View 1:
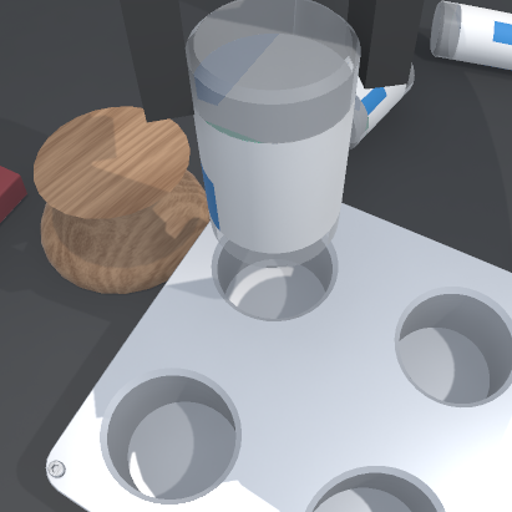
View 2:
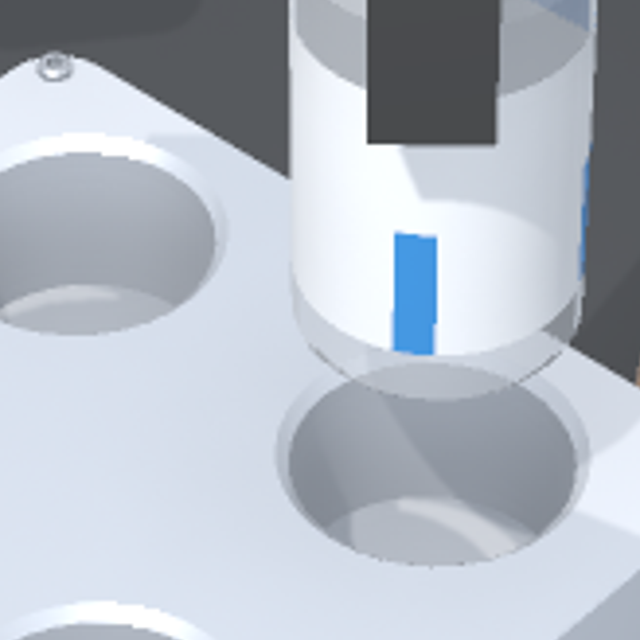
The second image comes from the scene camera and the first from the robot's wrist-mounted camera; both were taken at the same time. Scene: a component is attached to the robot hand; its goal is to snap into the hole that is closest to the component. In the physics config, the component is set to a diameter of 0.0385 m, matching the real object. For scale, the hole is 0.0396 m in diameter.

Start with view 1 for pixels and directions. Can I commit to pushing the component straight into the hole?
Yes. It's lined up and straight, so guide it straight in.

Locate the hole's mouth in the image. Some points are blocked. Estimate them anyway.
(274, 264)

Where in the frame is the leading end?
(274, 216)

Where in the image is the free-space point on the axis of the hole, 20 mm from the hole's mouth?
(274, 230)

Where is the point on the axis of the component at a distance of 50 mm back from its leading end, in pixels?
(273, 93)

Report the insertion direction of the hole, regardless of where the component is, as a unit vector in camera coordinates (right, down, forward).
[0.00, 0.59, 0.81]

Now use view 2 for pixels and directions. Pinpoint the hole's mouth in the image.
(432, 452)

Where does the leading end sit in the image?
(436, 309)

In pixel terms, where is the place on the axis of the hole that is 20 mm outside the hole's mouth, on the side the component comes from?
(435, 348)

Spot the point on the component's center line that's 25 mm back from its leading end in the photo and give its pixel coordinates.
(439, 170)

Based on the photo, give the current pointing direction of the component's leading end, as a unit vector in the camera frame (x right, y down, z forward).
[0.07, 0.72, 0.69]

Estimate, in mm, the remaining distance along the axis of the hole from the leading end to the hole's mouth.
27.5 mm

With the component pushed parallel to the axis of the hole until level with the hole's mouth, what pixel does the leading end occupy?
(432, 453)

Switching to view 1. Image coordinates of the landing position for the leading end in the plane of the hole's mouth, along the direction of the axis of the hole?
(275, 263)

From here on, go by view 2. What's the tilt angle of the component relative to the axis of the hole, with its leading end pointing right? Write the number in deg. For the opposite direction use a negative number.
0
